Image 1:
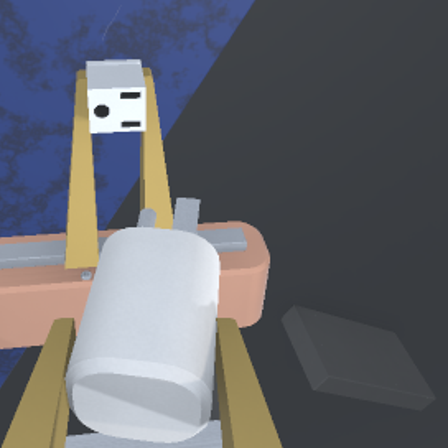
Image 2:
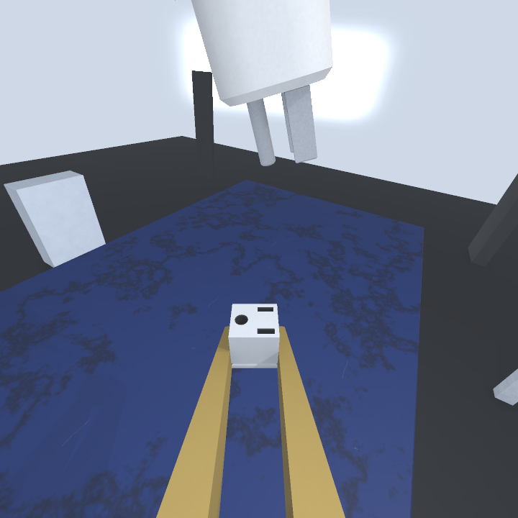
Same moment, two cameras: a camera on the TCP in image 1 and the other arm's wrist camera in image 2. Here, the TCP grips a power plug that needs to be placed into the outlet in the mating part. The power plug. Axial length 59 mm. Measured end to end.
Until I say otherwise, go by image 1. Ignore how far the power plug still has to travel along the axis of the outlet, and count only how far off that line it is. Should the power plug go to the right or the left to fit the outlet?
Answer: It should go to the left.
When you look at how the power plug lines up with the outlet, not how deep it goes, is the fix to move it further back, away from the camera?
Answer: Yes
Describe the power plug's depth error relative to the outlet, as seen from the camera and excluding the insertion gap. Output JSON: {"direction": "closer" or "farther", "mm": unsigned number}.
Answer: {"direction": "closer", "mm": 4.9}
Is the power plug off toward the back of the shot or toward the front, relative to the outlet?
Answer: Toward the front
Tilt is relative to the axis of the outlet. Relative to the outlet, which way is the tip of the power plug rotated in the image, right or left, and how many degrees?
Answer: Right, 14 degrees
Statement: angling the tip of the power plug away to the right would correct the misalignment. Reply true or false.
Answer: false
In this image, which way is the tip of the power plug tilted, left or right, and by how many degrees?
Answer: Right, 14 degrees
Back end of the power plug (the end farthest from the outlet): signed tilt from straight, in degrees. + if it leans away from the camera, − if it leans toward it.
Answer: -2°
